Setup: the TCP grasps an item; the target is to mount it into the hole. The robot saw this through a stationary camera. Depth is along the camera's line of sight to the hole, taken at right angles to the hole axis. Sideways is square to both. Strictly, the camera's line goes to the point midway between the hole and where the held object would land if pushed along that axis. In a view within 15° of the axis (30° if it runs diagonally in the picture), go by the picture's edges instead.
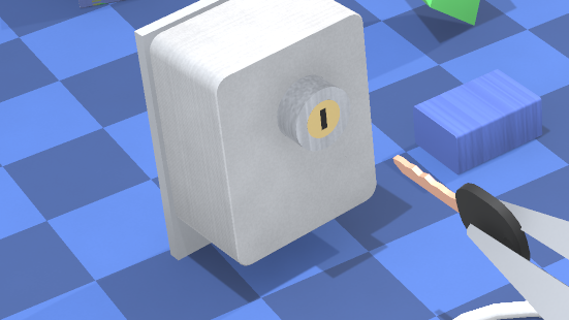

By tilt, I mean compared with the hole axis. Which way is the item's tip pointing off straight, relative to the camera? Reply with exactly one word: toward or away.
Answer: toward
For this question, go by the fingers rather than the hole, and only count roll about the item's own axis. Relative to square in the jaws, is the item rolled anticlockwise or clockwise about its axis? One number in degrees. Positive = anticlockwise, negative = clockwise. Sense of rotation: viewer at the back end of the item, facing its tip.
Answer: -28
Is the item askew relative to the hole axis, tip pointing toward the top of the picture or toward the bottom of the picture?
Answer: Up
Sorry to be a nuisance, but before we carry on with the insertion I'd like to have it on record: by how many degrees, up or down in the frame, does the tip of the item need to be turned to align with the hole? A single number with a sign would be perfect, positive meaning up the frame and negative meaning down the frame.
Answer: -3°
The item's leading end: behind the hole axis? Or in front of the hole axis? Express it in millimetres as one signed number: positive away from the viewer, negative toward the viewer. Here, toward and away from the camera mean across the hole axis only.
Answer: 0
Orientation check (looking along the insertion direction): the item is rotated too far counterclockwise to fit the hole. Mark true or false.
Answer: True
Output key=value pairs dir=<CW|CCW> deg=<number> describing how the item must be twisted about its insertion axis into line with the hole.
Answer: dir=CW deg=13
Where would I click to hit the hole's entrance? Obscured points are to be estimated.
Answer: (323, 119)
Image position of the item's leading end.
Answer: (395, 158)
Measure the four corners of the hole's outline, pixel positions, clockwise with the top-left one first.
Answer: (319, 110), (325, 107), (327, 127), (321, 130)
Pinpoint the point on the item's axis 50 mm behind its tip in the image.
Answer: (513, 241)
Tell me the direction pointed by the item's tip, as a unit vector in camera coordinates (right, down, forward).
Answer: [-0.60, -0.45, 0.66]
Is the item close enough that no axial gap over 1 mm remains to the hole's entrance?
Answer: No
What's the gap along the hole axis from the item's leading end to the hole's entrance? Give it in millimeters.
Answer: 33 mm
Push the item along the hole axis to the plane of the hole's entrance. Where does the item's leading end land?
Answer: (326, 115)
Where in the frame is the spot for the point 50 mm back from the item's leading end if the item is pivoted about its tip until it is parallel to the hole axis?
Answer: (513, 232)
